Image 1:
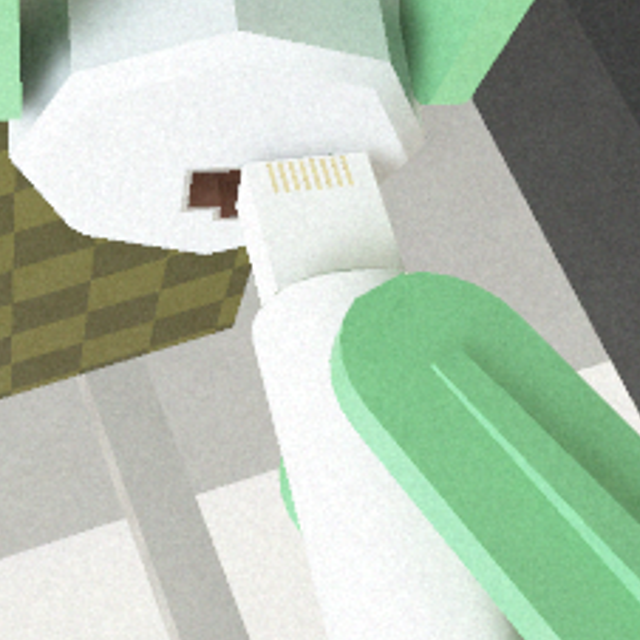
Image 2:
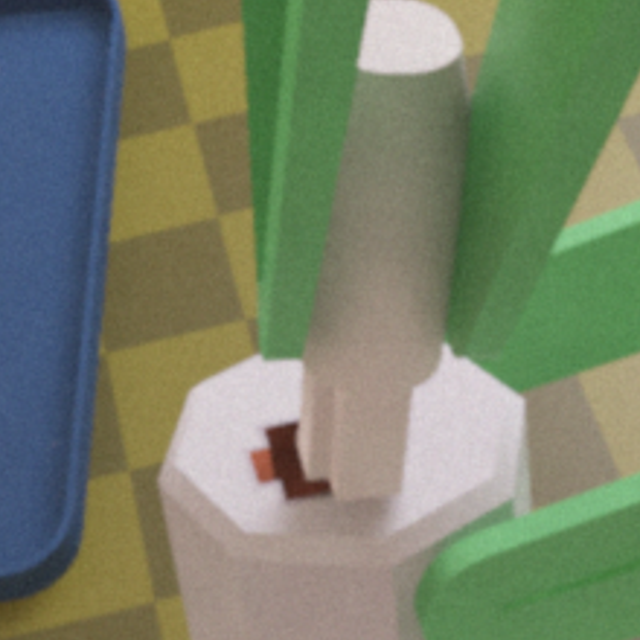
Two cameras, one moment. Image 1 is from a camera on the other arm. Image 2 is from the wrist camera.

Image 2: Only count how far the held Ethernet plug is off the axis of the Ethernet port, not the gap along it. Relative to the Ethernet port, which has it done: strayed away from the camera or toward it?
toward
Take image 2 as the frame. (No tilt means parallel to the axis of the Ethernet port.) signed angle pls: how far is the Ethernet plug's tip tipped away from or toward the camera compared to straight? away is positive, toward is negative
+4°
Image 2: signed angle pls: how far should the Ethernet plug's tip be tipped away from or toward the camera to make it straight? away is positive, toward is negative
-4°
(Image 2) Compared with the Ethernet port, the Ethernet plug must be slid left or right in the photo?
Left
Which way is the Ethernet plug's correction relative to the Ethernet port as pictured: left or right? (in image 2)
Left
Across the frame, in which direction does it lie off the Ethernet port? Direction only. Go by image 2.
right
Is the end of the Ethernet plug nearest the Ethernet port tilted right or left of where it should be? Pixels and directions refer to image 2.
left
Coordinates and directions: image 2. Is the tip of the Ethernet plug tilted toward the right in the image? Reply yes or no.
no
